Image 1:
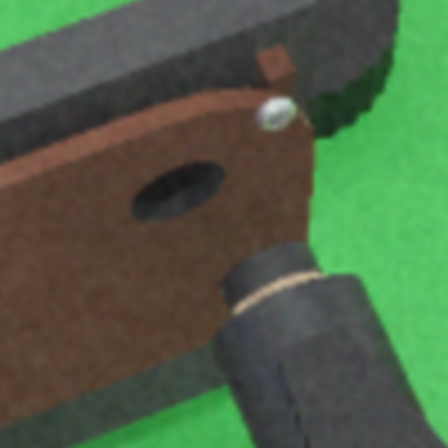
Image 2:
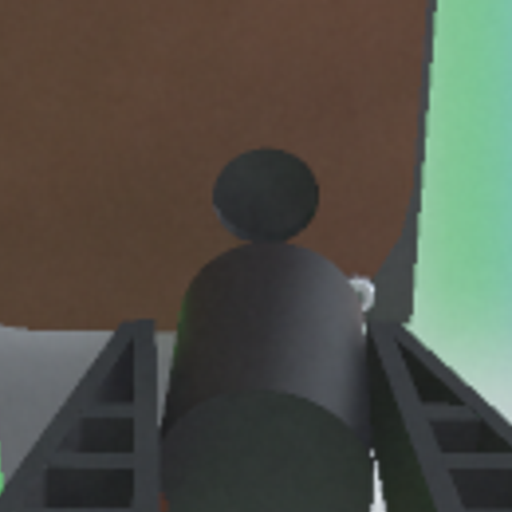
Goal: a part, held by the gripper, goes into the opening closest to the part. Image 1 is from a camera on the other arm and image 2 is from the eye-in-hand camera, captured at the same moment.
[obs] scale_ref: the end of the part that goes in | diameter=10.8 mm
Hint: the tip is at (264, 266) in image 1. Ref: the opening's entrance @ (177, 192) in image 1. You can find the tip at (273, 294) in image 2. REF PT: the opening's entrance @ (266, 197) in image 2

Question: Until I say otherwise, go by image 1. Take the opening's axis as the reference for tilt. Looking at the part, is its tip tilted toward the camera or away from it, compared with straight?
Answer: toward
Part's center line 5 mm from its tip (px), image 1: (283, 307)
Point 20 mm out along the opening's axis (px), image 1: (253, 347)
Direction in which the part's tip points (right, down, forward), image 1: [-0.39, -0.87, 0.31]
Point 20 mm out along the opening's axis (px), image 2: (277, 291)
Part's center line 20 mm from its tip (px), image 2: (267, 406)
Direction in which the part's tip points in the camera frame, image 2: [0.10, -0.32, 0.94]
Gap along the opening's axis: 12.0 mm
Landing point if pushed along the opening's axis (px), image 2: (266, 238)
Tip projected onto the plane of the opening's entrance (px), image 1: (218, 175)
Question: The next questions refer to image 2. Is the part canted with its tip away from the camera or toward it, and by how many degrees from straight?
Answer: Tip away from the camera, 2°
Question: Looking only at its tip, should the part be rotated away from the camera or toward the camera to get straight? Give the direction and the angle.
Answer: Toward the camera, 2°
